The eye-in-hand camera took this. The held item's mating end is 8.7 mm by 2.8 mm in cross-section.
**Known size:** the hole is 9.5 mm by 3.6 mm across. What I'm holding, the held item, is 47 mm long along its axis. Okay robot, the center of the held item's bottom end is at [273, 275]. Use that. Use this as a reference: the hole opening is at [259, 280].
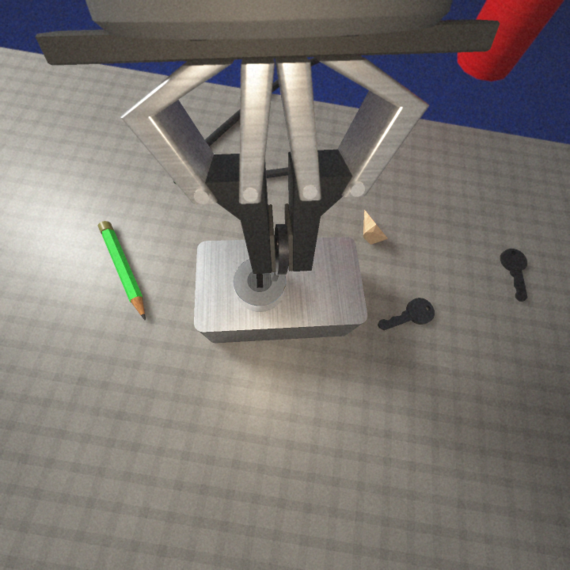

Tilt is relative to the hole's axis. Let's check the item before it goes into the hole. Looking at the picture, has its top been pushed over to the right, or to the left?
Right
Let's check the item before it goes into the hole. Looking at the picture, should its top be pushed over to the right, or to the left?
Left
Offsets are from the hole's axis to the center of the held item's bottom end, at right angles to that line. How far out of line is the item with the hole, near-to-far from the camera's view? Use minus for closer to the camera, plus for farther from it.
-3.0 mm
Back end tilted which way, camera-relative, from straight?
Toward the camera.
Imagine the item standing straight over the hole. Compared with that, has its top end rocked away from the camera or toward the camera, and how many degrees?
Toward the camera, 5 degrees.
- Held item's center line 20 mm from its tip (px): [276, 263]
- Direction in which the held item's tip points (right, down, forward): [-0.12, 0.25, 0.96]
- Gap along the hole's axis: 15.3 mm
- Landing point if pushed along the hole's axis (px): [272, 284]
